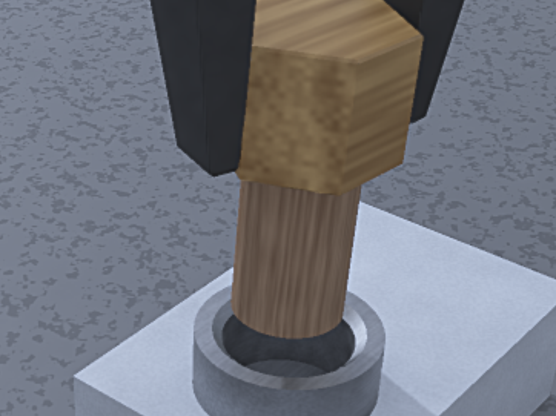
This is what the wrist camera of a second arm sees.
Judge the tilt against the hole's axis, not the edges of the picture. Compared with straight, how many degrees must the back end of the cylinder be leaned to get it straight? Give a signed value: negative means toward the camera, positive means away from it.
-2°

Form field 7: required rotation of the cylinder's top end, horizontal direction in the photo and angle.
Left, 2°

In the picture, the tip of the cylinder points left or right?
left

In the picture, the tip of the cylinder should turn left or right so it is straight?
right

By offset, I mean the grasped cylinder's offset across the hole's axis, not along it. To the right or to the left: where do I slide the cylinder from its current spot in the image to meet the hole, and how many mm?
To the right, 0.8 mm

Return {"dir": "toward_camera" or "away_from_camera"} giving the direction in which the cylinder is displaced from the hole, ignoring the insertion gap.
{"dir": "toward_camera"}
